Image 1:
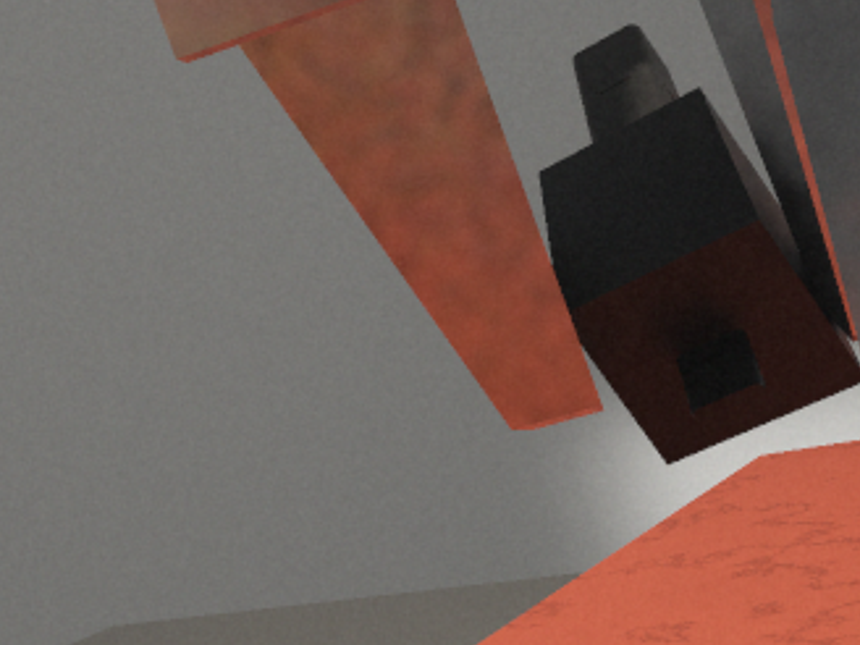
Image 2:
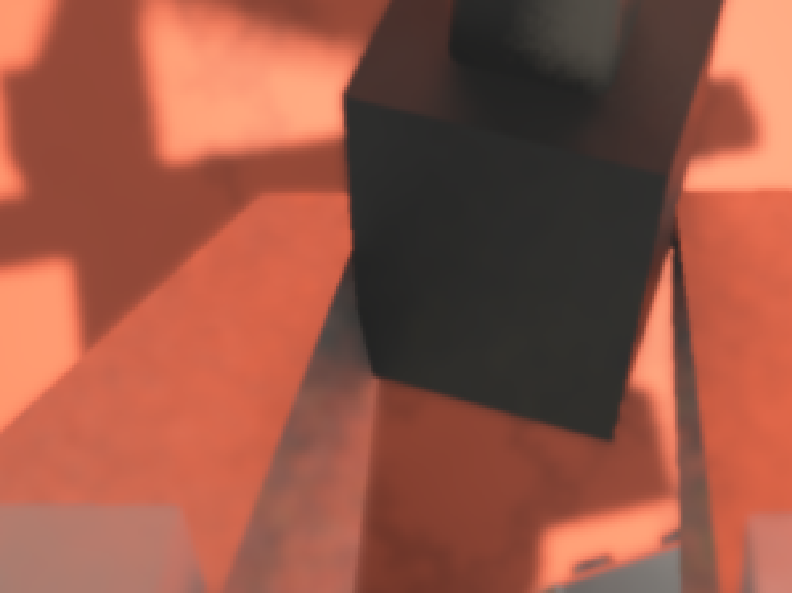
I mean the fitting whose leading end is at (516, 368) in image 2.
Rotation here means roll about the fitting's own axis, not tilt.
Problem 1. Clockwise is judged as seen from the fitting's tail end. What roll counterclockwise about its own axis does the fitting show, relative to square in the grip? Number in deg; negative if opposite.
-14
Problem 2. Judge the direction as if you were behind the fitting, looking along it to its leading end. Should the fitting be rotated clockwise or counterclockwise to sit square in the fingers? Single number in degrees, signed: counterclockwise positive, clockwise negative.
+14
